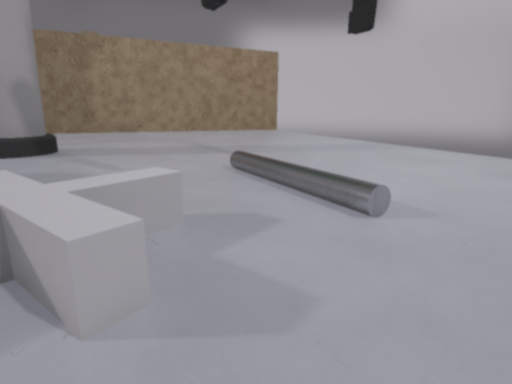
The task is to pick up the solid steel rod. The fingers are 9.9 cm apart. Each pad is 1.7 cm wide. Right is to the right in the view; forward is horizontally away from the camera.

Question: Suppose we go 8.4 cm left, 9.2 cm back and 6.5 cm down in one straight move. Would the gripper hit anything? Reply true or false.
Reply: false
